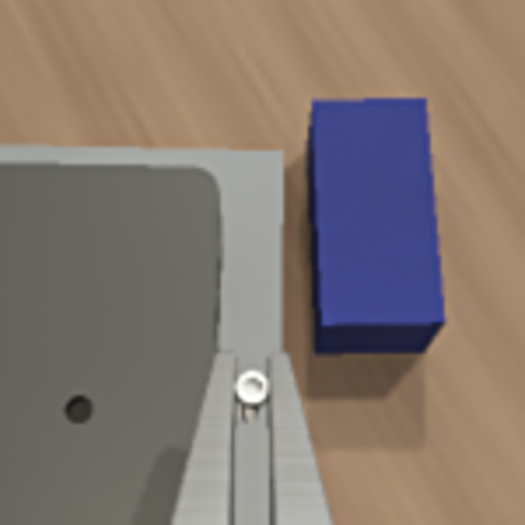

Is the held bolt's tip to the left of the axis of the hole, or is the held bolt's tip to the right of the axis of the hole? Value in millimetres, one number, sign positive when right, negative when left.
26
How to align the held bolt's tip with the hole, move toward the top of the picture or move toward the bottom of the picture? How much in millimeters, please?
Up, 2 mm
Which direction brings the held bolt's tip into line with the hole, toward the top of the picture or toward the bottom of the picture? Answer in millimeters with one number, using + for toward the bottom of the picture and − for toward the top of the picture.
-2
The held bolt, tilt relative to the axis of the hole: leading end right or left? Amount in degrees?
Left, 2°
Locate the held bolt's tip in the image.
[247, 413]
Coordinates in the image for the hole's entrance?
[78, 409]
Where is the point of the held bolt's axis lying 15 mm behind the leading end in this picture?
[251, 393]
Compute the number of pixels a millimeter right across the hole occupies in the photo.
6.5
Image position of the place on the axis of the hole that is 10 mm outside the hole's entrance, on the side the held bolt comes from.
[67, 396]
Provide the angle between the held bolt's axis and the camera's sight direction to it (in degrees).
10°
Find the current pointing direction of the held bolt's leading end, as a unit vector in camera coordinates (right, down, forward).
[-0.04, 0.31, 0.95]
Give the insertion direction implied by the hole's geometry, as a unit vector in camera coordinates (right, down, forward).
[0.00, 0.32, 0.95]
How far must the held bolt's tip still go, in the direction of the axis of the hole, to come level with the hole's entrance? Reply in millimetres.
Can't tell exactly from nearly end-on: probably 0 to 10 mm. A side view would settle it.
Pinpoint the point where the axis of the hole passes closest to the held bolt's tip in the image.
[71, 401]
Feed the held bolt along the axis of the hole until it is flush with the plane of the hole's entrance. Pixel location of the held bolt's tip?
[247, 421]
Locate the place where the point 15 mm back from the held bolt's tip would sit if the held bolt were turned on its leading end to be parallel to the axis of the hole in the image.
[247, 392]
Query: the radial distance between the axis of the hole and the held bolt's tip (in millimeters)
26 mm
